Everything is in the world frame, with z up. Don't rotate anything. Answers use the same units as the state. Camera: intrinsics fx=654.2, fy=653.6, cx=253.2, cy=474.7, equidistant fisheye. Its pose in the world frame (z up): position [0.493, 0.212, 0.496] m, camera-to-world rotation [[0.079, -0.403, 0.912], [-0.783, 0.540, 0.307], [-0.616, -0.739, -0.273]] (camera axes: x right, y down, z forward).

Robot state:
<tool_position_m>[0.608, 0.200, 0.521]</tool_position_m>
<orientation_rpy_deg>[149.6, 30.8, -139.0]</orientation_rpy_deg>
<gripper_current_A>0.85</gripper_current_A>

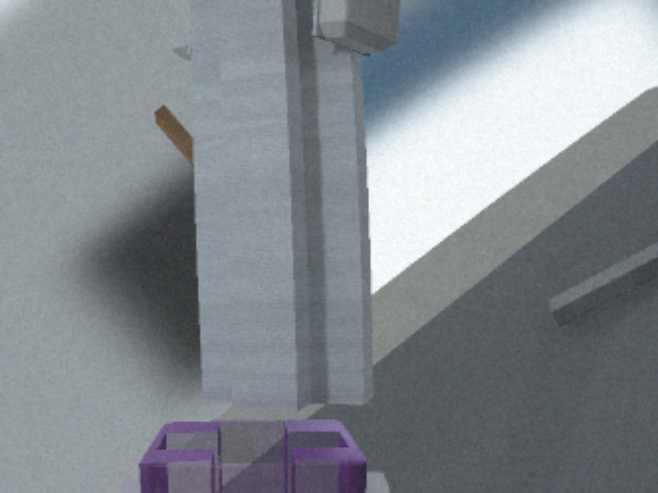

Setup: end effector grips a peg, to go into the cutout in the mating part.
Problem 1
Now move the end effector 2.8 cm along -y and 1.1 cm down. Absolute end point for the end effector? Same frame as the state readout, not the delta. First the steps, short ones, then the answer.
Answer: Now at [0.608, 0.200, 0.521]
Move by [0.000, -0.028, -0.011]
x: 0.608 + 0.000 = 0.608
y: 0.200 - 0.028 = 0.172
z: 0.521 - 0.011 = 0.510
=> [0.608, 0.172, 0.510]
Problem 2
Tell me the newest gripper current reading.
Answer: 0.85 A
